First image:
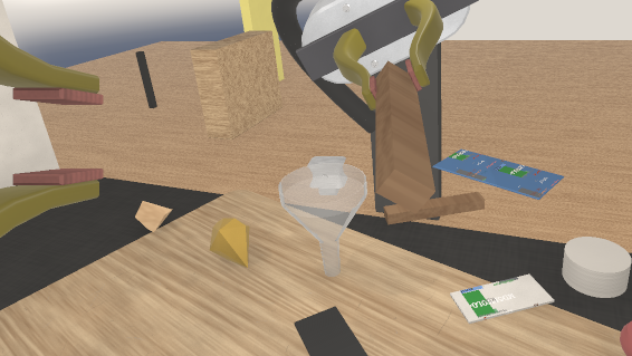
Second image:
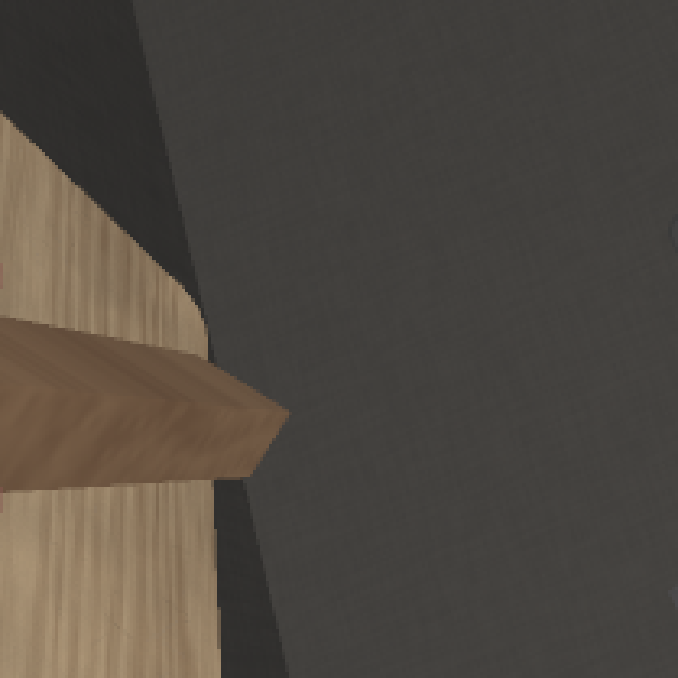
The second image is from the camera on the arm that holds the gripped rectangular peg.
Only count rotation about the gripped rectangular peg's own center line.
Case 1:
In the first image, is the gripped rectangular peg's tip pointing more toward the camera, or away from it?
toward

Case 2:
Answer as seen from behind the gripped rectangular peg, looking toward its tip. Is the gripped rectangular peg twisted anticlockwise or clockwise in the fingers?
clockwise
